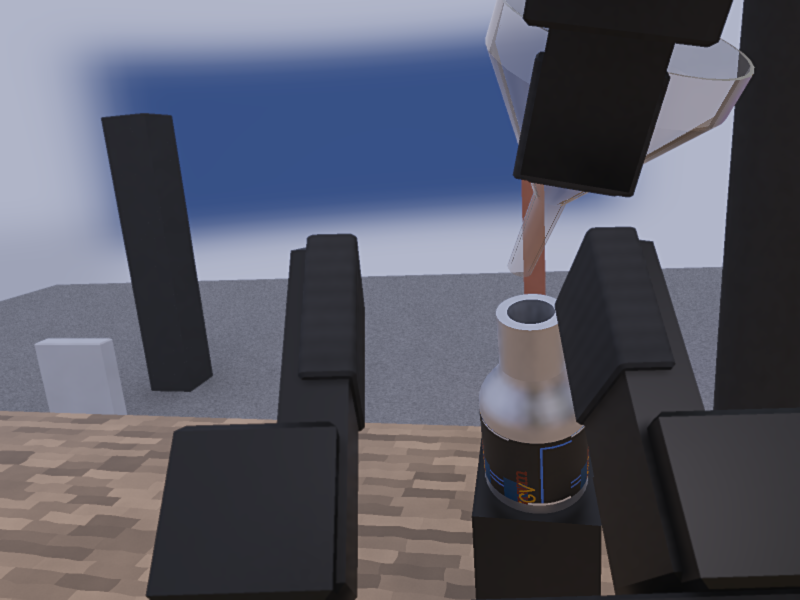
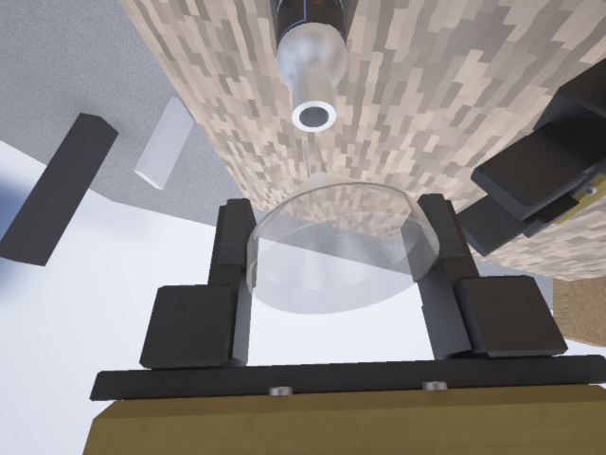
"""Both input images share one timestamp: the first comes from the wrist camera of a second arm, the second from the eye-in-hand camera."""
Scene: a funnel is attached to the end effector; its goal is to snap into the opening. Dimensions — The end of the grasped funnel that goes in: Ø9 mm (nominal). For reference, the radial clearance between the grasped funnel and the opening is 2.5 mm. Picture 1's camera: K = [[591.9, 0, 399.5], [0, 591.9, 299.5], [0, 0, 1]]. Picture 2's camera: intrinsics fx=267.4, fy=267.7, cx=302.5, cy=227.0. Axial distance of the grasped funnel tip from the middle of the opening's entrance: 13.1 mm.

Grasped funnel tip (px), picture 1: [519, 268]
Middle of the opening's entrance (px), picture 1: [530, 311]
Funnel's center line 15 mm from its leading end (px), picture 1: [537, 226]
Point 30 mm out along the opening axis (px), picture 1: [527, 217]
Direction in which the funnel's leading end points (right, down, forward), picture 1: [-0.20, 0.74, 0.65]
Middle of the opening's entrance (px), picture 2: [314, 117]
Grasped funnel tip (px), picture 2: [310, 145]
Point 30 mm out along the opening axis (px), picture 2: [316, 175]
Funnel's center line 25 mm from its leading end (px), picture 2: [319, 181]
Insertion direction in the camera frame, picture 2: [-0.02, -0.95, 0.31]
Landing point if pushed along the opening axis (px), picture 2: [309, 122]
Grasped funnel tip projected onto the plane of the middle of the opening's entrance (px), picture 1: [520, 307]
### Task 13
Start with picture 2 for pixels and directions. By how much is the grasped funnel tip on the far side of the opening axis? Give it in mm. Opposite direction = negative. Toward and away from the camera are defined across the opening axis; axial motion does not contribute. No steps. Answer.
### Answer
3
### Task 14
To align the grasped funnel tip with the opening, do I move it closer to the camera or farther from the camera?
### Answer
Closer
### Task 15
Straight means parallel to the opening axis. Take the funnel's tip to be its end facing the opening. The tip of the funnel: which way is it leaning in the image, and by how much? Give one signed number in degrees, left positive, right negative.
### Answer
7°
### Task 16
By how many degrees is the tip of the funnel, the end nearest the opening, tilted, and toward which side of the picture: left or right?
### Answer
7° to the left
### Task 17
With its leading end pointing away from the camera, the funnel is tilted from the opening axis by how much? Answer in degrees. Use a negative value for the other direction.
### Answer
21
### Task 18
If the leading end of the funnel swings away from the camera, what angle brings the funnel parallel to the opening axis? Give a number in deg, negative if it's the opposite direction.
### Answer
-21
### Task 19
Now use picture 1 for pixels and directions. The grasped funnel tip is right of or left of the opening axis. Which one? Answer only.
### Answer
Left
